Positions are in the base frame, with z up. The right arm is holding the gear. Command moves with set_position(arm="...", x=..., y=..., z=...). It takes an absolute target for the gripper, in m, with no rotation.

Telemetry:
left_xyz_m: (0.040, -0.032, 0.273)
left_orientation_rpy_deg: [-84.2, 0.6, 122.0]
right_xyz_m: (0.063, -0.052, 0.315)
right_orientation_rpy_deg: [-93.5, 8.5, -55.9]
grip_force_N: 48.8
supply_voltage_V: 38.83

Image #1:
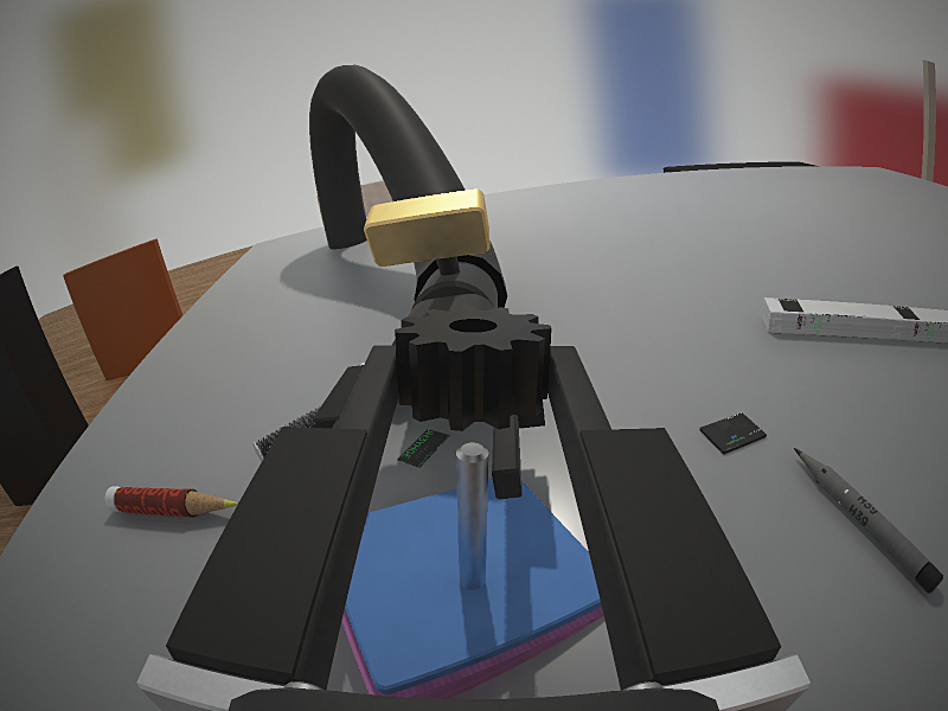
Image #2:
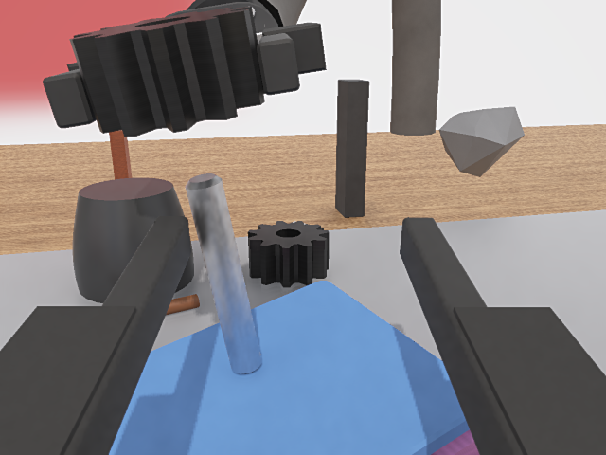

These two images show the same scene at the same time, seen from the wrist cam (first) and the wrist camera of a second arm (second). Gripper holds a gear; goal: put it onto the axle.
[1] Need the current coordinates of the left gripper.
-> (0.040, -0.032, 0.273)
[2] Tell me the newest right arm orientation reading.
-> [-93.5, 8.5, -55.9]
